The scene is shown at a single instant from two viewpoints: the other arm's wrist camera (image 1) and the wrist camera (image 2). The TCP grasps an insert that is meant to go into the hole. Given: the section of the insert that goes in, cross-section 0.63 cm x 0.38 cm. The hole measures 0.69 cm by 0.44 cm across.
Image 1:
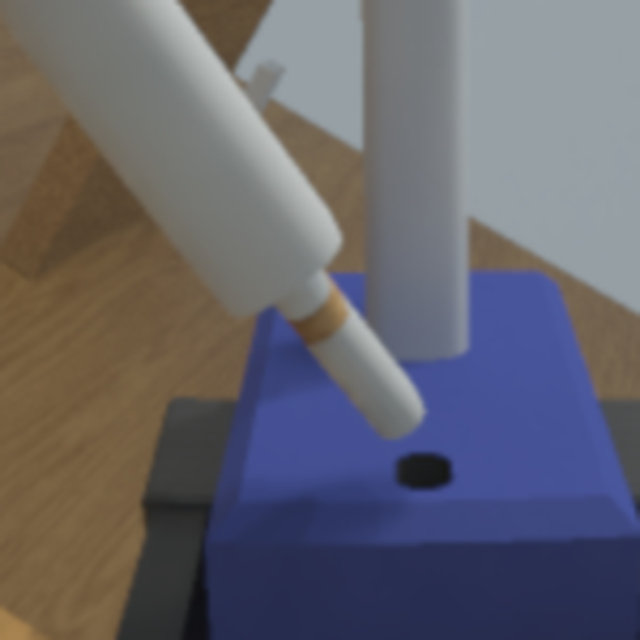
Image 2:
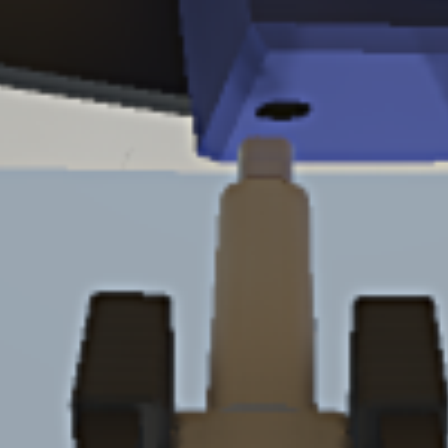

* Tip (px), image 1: [397, 412]
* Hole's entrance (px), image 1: [423, 470]
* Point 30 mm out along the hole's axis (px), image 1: [421, 78]
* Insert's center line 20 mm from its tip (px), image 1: [239, 210]
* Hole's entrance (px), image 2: [283, 110]
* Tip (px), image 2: [265, 149]
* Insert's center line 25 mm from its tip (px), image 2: [263, 263]
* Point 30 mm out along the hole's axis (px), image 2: [318, 341]
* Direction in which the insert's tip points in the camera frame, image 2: [-0.02, -0.29, 0.96]
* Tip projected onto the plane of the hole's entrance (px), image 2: [259, 102]
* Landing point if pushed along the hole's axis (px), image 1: [398, 491]

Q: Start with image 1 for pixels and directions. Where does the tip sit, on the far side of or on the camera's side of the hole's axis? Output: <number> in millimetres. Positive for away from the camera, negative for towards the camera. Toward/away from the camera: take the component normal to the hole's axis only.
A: -3.5

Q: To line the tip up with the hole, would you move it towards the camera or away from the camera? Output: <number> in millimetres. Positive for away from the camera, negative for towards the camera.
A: 3.5

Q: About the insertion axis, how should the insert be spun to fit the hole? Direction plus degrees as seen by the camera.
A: CW 11°

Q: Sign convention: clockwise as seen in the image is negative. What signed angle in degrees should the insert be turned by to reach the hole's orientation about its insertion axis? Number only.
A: -11

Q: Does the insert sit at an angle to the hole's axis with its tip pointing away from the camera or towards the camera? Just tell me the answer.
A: Away

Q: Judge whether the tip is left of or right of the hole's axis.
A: Left

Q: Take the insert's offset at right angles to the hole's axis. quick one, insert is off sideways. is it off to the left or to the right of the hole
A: to the left

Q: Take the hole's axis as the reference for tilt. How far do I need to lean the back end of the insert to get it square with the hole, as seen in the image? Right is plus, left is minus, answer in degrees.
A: 31°

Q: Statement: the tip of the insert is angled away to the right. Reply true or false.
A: true

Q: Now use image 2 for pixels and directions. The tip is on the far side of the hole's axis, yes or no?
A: No

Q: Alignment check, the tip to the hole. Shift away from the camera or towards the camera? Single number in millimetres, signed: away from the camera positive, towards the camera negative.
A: 2.8

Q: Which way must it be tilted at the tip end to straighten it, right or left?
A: left
